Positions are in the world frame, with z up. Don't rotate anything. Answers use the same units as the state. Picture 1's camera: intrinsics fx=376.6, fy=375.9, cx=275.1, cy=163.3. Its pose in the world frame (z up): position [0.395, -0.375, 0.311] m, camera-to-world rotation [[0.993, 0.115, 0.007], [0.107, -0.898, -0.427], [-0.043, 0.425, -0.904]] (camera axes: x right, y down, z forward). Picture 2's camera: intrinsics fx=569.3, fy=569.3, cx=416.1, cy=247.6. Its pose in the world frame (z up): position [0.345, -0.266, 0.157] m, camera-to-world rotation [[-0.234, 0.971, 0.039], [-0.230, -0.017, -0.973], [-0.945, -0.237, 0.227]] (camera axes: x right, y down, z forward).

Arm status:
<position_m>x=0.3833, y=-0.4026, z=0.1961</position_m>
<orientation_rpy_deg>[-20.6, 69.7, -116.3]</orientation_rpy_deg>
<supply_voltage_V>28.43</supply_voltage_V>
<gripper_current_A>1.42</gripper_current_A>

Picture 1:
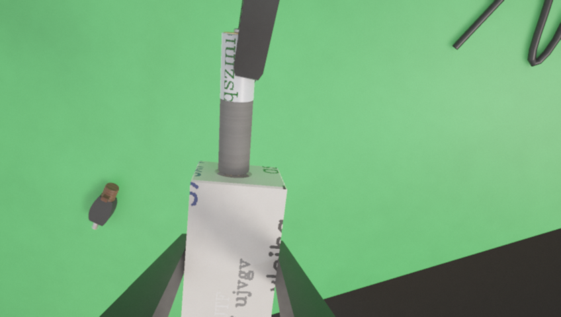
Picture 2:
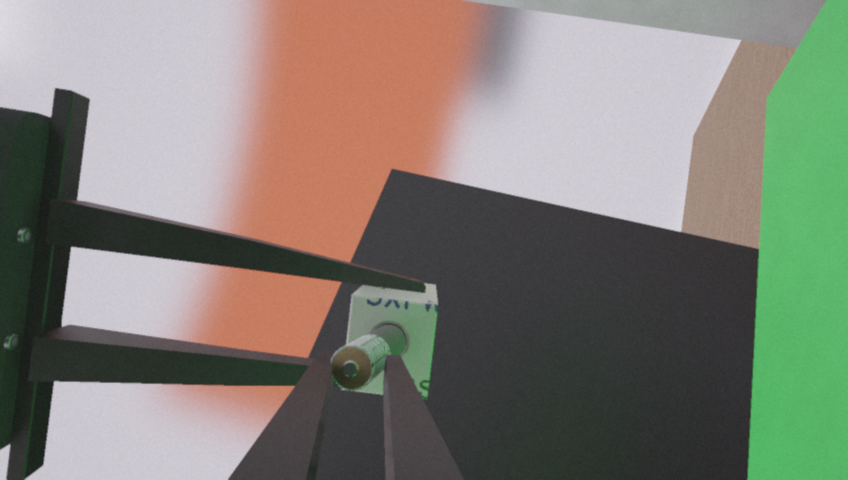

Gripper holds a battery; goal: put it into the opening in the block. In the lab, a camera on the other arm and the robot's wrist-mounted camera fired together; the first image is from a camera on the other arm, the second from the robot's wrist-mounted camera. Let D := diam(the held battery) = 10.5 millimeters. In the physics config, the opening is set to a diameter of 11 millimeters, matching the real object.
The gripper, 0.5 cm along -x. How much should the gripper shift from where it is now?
x=-0.0050, y=0.0000, z=0.0000
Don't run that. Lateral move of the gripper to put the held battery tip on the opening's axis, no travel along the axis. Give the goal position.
x=0.3833, y=-0.4026, z=0.1962
